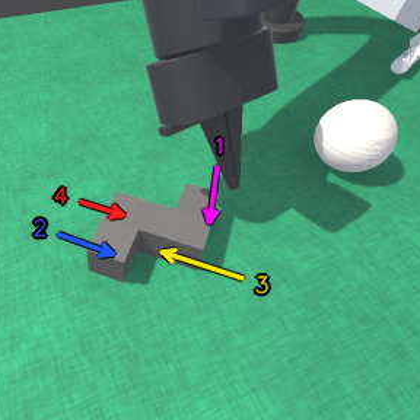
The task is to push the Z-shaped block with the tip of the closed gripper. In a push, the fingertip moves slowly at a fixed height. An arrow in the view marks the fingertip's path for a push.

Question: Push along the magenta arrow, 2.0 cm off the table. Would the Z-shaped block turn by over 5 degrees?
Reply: Yes
